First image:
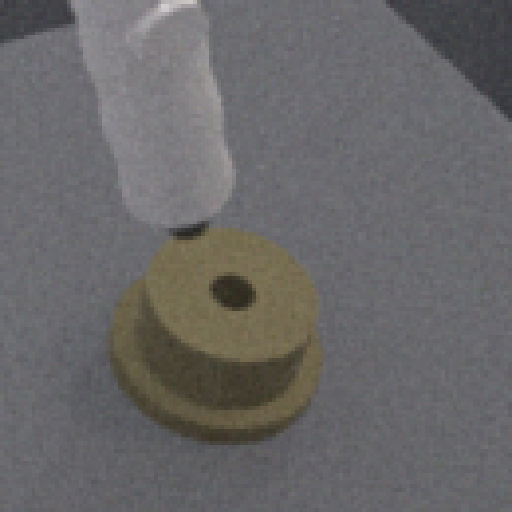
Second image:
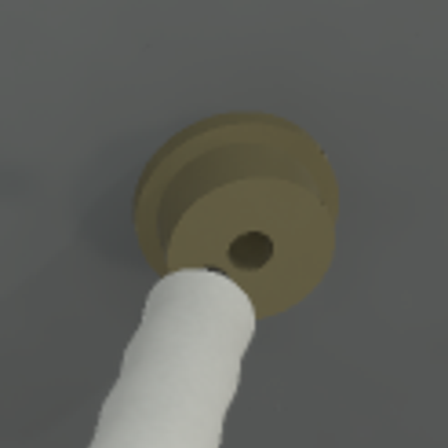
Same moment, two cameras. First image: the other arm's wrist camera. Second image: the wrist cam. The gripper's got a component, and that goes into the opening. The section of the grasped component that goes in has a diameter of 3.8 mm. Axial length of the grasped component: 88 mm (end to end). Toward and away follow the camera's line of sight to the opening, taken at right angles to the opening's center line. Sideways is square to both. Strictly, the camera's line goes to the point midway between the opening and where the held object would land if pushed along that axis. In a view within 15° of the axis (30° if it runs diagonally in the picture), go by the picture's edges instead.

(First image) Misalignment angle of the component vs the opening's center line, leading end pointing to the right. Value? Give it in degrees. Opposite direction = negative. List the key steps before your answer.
Leading end at (188, 224)
20 mm back along its center line: (150, 67)
If it were straight, that would be at (236, 47)
The difference has a component of 75.8 px to the left
At about 13.02 px/mm, that's 75.8 / 13.02 = 5.8 mm
Its back end leans asin(5.8 / 20) = 17° that way, so its leading end points to the right
Answer: 17

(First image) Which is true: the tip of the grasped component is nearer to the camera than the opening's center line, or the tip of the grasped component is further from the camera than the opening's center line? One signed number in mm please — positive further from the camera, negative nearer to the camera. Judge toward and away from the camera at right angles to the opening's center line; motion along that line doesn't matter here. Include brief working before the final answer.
The first image: leading end at (188, 224), opening at (233, 292)
The second image: leading end at (211, 283), opening at (250, 251)
Let g be the gap along the axis, d the offset away from the first image's camera, and s the offset to the right in the first image
s ≈ -5.4 mm
In the first image it looks 4.4 mm out along the axis: 0.68 g + 0.73 d + 0.02 s = 4.4
In the second image it looks 1.5 mm out along the axis: 0.56 g - 0.44 d + 0.71 s = 1.5
Solving: g = 8.3 mm, d = -1.6 mm
Answer: -1.6

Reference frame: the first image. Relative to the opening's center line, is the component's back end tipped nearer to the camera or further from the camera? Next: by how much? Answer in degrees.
Nearer, 11 degrees
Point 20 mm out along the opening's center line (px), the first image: (283, 130)
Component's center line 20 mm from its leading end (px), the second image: (166, 409)
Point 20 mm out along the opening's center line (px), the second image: (297, 376)
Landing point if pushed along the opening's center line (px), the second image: (195, 236)
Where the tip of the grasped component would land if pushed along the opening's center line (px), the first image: (171, 287)

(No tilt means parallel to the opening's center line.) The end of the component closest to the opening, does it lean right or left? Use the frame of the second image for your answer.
It leans right.

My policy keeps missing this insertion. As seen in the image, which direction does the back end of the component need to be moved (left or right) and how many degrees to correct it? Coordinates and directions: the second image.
Right, 18 degrees
